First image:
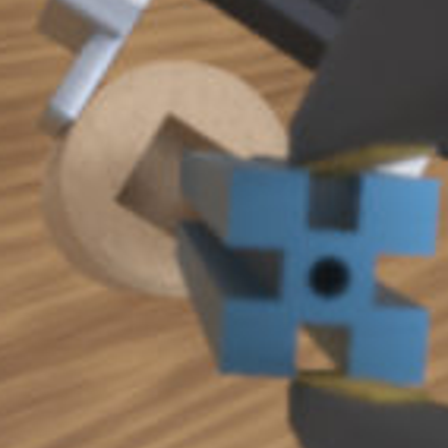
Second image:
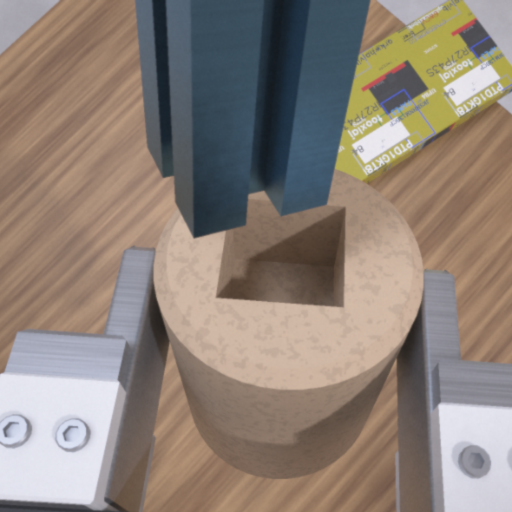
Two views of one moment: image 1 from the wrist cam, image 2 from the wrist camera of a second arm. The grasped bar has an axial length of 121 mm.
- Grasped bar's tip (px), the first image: [232, 208]
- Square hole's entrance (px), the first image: [185, 184]
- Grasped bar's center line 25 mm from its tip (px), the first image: [244, 216]
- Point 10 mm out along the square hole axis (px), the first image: [194, 180]
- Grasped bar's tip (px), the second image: [235, 175]
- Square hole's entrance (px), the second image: [284, 249]
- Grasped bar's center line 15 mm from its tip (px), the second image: [240, 85]
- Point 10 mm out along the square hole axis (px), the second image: [286, 213]
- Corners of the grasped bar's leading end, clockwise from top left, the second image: [147, 147], [269, 124], [327, 204], [193, 238]
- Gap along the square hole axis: 16 mm
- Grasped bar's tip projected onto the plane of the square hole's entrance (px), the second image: [238, 238]
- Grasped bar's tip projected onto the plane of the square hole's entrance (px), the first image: [215, 212]
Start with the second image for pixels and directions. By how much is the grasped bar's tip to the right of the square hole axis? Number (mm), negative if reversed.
-8
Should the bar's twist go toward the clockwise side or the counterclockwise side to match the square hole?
clockwise
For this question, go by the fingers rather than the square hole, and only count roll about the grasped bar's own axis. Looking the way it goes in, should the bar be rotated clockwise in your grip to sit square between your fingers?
No
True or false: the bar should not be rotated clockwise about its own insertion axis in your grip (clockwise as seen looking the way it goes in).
True
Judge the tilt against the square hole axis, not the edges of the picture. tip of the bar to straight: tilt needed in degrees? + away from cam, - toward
+9°
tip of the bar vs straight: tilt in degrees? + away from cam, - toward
-9°
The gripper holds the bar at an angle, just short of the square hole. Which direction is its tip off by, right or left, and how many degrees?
Left, 4 degrees
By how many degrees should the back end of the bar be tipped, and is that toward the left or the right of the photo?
4°, toward the left.
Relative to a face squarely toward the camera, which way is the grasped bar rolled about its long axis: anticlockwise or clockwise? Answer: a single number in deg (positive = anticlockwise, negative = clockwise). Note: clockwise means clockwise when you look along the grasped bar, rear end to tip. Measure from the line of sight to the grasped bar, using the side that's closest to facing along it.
+25
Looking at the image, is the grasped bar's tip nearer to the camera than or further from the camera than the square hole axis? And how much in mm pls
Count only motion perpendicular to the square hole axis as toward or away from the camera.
2 mm further
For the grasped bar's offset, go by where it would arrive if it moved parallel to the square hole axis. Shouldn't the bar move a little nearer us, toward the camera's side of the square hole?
Yes
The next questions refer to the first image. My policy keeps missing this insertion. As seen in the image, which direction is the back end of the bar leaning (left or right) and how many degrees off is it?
Left, 8 degrees
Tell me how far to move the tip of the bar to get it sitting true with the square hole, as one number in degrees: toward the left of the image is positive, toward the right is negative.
8°
